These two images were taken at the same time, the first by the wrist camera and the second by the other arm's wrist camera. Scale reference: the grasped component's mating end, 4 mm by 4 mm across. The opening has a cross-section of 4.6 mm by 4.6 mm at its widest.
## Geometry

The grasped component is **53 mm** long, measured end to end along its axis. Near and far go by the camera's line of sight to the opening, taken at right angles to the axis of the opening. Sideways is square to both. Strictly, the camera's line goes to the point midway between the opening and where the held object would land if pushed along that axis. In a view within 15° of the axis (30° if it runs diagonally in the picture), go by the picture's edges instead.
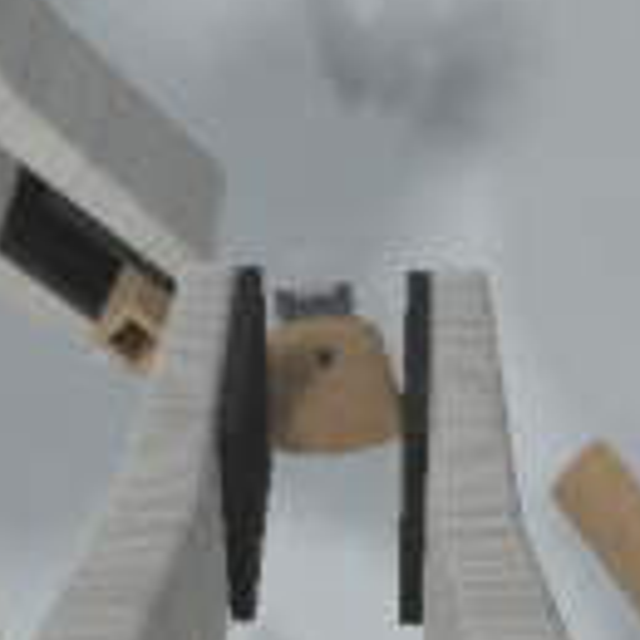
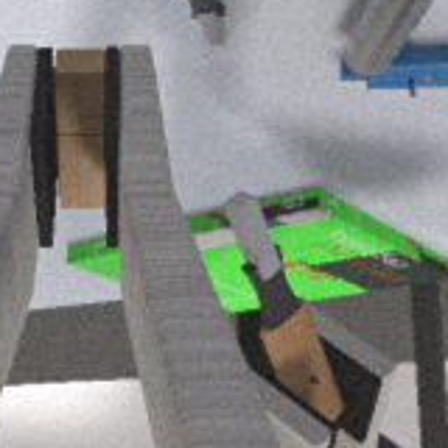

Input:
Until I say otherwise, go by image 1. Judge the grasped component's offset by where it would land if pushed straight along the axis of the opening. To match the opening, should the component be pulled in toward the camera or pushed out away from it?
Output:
Pushed out

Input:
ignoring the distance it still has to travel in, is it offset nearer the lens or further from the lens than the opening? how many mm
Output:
nearer the lens, 20.4 mm

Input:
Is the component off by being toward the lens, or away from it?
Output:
Toward the lens, 20.4 mm.

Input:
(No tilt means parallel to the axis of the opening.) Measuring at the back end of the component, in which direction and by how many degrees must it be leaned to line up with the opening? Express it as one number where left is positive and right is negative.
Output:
+5°

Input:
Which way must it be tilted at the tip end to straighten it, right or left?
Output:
right

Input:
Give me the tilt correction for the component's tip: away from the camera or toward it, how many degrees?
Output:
Toward the camera, 20°

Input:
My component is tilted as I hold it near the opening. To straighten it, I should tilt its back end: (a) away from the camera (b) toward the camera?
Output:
a

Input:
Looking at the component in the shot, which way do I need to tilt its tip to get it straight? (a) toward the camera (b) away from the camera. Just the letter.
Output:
a

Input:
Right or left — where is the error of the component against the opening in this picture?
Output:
Right
